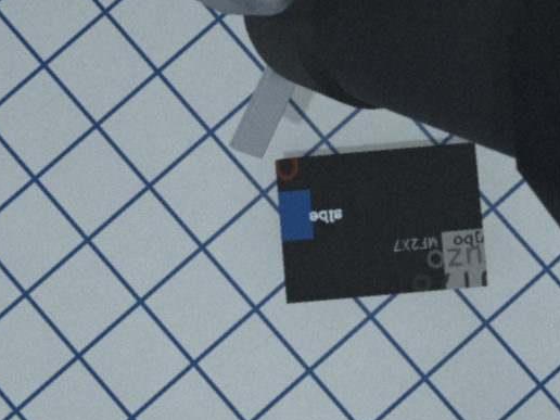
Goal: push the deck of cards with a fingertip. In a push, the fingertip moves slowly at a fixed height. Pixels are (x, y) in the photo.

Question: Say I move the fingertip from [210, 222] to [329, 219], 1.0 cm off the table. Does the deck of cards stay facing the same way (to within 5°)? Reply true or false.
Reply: true
